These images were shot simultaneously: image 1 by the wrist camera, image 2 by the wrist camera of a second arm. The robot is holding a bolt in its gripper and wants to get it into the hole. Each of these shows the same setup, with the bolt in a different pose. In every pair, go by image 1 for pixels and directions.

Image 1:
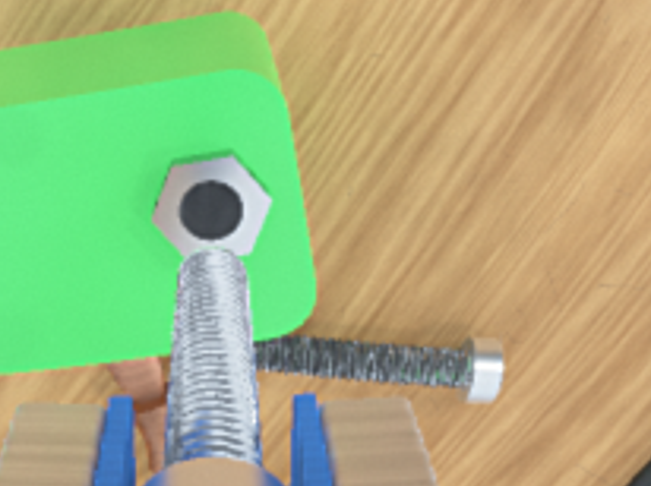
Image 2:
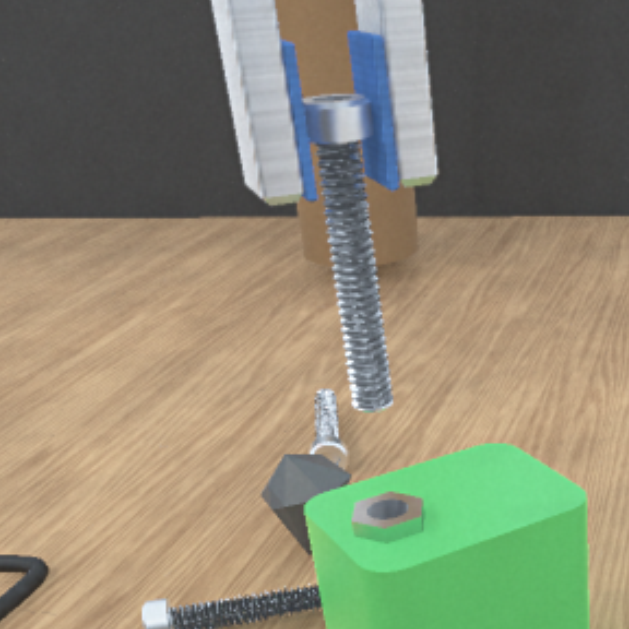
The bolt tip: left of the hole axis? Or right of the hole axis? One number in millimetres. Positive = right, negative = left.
0.0
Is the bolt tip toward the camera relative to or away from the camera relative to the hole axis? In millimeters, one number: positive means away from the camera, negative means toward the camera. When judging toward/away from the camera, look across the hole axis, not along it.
-0.2
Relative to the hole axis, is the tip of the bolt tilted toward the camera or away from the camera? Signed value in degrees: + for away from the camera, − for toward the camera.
0.0
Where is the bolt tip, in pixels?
(212, 277)

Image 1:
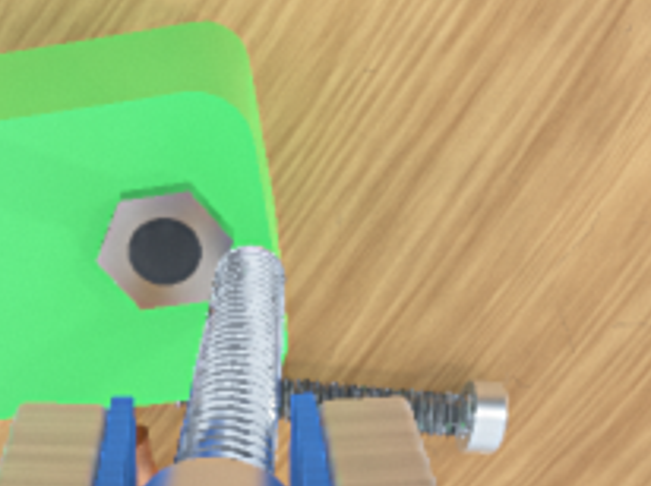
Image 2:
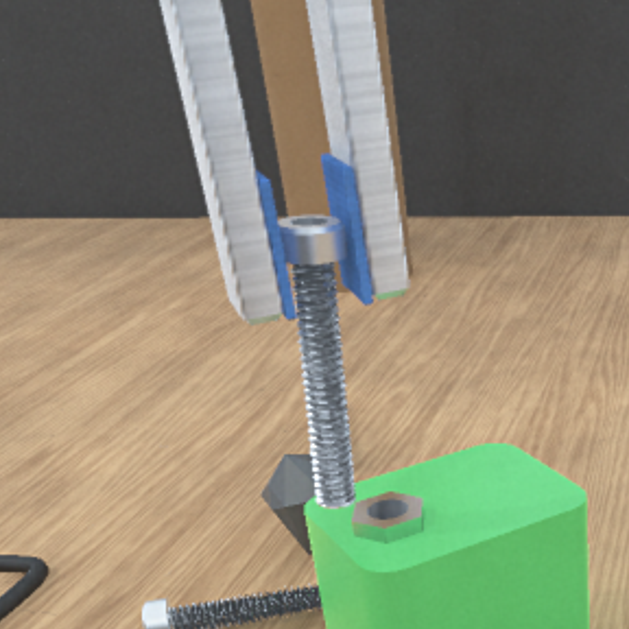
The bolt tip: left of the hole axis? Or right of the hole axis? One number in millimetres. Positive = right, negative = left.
12.2
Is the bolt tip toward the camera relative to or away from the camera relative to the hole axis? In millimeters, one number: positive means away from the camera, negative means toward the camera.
1.0
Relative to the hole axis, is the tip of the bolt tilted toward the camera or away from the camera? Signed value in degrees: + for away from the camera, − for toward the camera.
-0.3
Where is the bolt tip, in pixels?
(250, 275)
